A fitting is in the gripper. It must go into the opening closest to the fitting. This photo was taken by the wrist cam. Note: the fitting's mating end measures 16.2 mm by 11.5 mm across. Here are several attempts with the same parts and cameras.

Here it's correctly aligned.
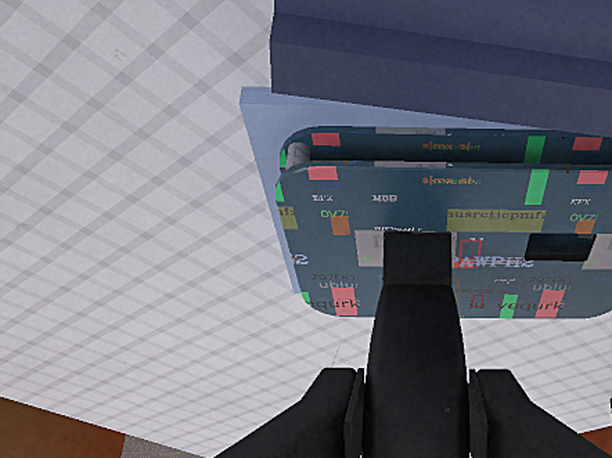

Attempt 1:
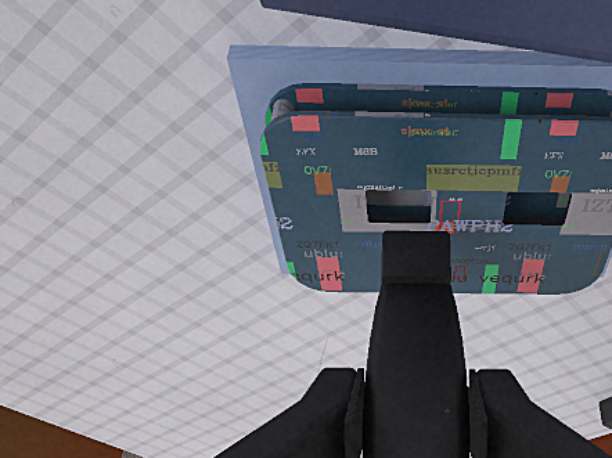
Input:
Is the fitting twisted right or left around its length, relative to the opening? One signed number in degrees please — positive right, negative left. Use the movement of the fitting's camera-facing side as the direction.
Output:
0
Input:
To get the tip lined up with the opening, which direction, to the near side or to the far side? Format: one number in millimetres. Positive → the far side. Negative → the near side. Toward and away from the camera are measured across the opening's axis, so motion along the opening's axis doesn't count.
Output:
0
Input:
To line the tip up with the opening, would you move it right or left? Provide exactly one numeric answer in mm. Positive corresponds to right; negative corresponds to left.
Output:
-5

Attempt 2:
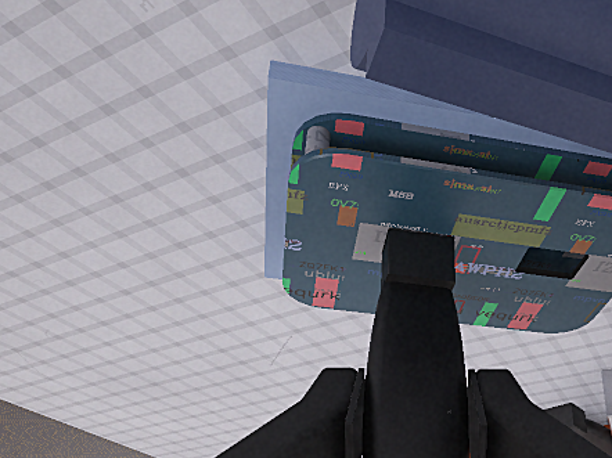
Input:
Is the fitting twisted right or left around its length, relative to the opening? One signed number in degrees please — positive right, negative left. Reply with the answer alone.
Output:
0
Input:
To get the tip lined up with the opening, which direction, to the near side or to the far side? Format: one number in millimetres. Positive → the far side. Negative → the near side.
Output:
0
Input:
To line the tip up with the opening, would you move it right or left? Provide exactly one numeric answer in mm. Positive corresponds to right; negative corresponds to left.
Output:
0

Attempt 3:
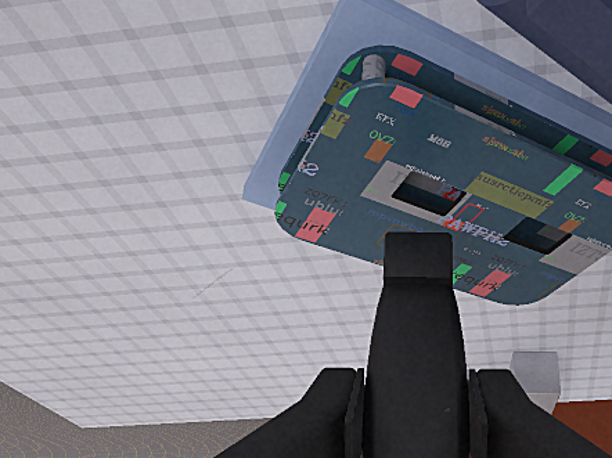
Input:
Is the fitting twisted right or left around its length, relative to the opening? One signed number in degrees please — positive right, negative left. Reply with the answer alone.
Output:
-29
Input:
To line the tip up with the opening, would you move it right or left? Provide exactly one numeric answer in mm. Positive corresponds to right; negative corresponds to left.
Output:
+2

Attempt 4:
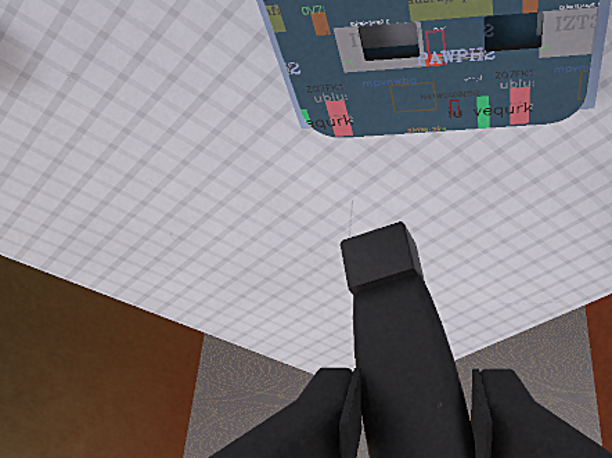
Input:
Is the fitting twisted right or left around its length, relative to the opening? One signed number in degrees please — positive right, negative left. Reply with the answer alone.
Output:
-10
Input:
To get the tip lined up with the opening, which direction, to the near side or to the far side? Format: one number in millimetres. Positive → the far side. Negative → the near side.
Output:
-2
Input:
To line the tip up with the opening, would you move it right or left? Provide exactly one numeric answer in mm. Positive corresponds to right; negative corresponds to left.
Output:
+1

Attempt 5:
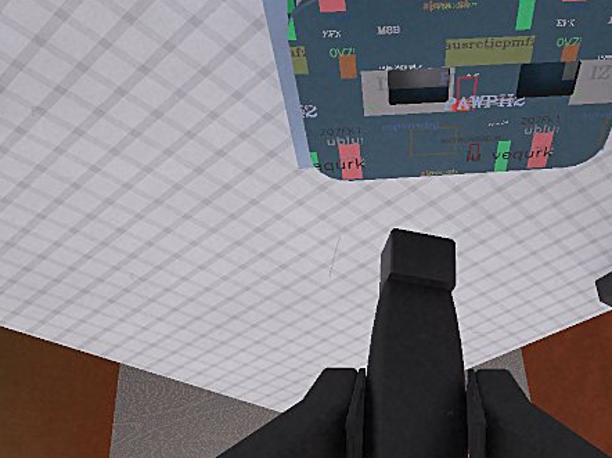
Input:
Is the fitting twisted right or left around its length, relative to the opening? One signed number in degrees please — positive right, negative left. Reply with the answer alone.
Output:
+16
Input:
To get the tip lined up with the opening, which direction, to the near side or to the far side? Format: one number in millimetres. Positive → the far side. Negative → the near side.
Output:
-7
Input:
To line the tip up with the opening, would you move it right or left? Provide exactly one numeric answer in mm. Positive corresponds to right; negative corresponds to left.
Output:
+5

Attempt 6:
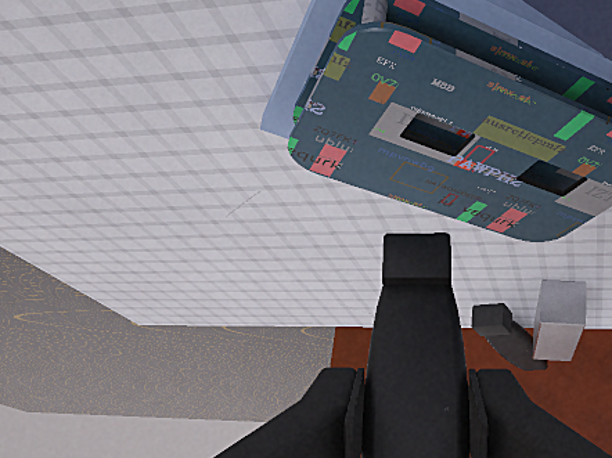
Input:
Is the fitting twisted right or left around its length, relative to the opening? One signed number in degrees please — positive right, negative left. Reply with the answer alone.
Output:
-27
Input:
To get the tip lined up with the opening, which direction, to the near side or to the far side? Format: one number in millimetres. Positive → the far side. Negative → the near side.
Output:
-5
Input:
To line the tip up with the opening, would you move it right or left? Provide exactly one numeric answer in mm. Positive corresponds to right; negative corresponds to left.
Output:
+2

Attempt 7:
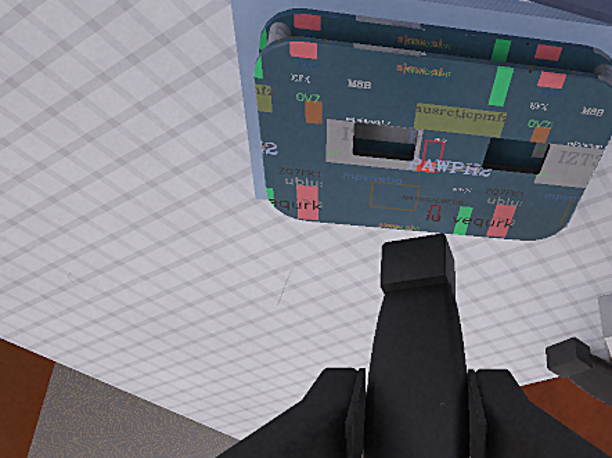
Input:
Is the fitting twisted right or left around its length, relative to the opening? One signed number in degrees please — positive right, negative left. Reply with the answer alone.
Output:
-22
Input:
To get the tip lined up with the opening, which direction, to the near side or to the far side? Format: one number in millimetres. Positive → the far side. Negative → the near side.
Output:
-6
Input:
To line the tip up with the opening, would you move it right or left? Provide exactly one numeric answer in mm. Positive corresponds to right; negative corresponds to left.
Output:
-10
